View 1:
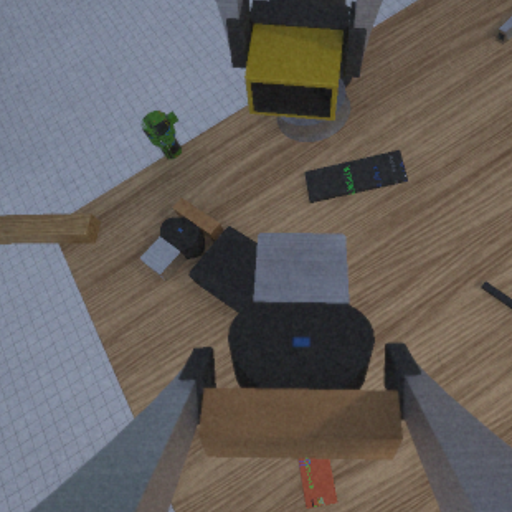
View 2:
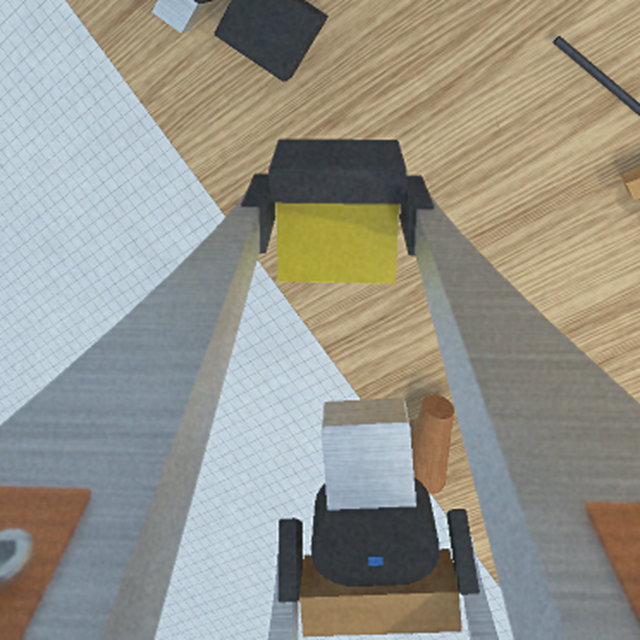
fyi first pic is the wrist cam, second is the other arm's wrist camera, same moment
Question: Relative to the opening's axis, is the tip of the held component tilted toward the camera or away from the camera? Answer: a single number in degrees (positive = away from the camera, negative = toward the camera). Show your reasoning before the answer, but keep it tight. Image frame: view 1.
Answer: If it were straight, the held component would be seen about 65° from end-on
It's seen about 51° from end-on
Its back end leans 65 - 51 = 14° toward the camera, so its tip points away from the camera
=> 14
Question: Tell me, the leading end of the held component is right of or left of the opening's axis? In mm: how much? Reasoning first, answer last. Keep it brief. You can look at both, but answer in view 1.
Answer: Tip at [301, 247], opening at [291, 100]
Gap along the axis ≈ 54.6 mm
Pushed straight in, it lands at [316, 108]
Its miss has a component of 26.0 px right
Scale that way ≈ 2.82 px/mm
Offset = 26.0 / 2.82 = 9.2 mm
=> right, 9.2 mm
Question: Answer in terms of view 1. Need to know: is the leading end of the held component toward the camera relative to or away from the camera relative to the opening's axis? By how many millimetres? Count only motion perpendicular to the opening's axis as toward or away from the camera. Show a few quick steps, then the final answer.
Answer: View 1: tip at [301, 247], opening at [291, 100]
View 2: tip at [364, 411], opening at [337, 264]
Let g be the gap along the axis, d the offset away from view 1's camera, and s the offset to the right in view 1
s ≈ 9.2 mm
In view 1 it looks 43.7 mm out along the axis: 0.77 g + 0.63 d - 0.02 s = 43.7
In view 2 it looks 44.8 mm out along the axis: 0.85 g - 0.52 d - 0.03 s = 44.8
Solving: g = 54.7 mm, d = 2.8 mm
=> away, 2.8 mm
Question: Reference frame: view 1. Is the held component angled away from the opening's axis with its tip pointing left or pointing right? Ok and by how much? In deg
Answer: left, 4 degrees
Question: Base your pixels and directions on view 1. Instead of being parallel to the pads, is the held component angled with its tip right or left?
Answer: right
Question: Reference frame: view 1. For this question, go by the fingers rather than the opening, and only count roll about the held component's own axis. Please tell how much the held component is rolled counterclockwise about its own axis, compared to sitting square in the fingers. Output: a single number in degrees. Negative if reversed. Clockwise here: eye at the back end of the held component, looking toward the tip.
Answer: -1
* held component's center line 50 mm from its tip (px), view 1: [300, 392]
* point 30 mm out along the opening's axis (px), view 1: [281, 173]
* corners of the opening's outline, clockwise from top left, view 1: [250, 82], [332, 88], [329, 117], [253, 111]
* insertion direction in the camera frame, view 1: [0.11, -0.93, 0.35]
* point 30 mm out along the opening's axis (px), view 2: [336, 352]
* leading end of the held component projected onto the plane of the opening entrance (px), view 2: [368, 259]
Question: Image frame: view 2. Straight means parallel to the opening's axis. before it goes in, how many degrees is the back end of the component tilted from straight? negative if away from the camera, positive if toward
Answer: +14°
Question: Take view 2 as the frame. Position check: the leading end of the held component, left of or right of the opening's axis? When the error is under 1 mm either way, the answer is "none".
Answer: right
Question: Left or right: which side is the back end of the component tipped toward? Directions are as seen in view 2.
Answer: Right
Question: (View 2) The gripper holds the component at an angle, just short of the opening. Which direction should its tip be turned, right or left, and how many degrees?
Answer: Right, 6 degrees
